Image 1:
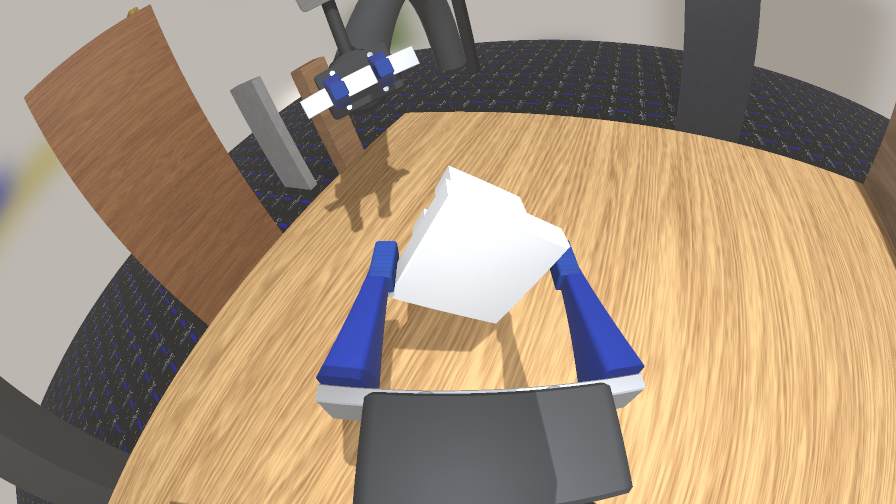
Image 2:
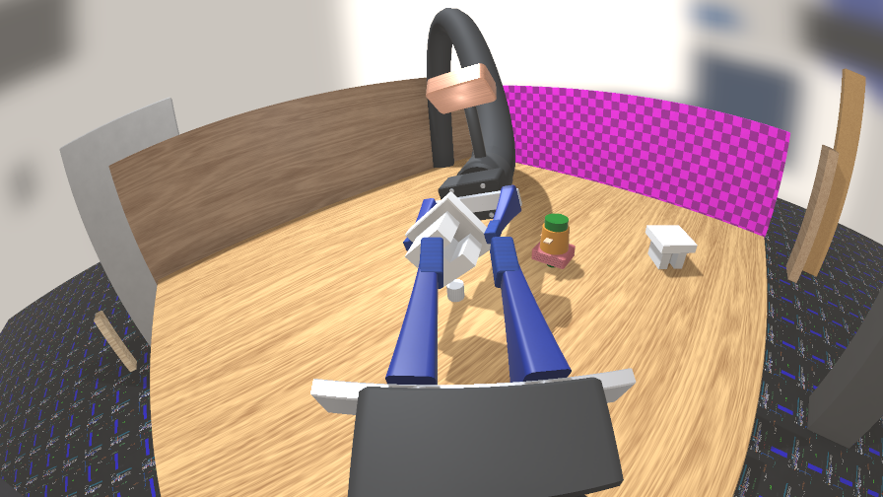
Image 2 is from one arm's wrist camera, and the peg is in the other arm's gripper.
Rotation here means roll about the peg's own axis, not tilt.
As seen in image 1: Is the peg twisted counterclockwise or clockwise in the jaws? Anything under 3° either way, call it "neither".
Clockwise
